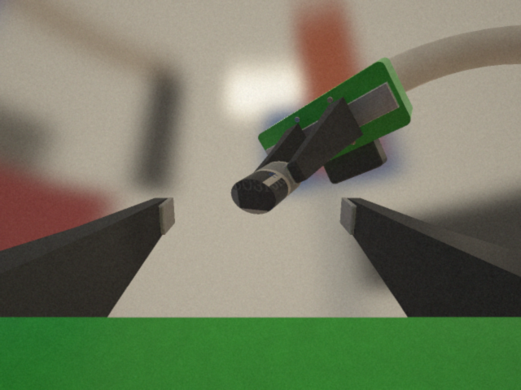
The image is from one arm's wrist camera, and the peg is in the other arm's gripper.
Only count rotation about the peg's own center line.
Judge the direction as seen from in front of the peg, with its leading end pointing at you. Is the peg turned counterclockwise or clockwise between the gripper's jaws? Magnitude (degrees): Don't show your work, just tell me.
Clockwise, 24°

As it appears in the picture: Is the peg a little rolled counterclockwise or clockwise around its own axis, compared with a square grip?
Clockwise

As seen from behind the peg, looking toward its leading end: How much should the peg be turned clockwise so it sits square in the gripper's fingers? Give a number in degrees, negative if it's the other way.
24

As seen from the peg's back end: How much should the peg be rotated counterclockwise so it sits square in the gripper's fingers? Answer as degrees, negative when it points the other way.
-24
